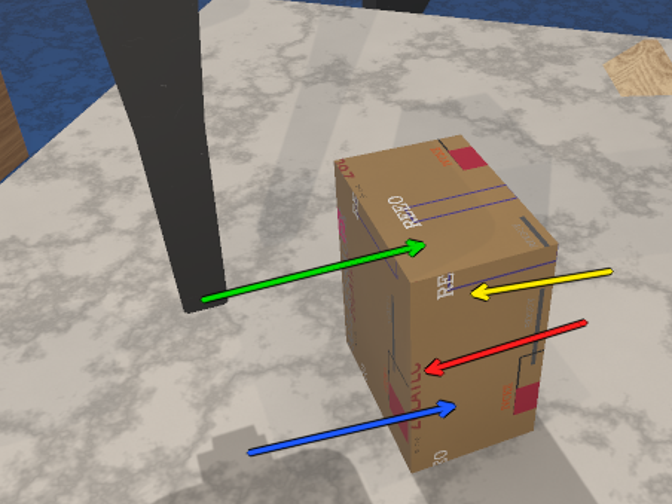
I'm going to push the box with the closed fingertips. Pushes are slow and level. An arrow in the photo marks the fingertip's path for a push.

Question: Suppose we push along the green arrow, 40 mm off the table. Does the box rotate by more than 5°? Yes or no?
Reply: Yes
